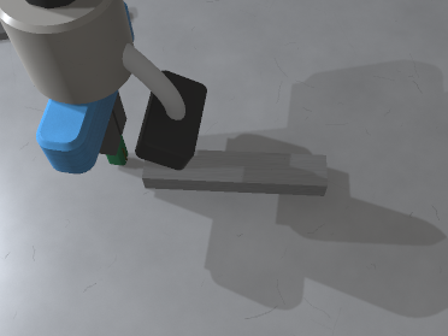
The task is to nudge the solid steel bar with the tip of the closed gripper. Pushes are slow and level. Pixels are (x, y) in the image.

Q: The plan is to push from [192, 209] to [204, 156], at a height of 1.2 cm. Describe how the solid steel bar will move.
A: It slides, and turns clockwise by about 25° (seen from above).

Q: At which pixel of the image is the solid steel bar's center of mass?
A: [235, 171]
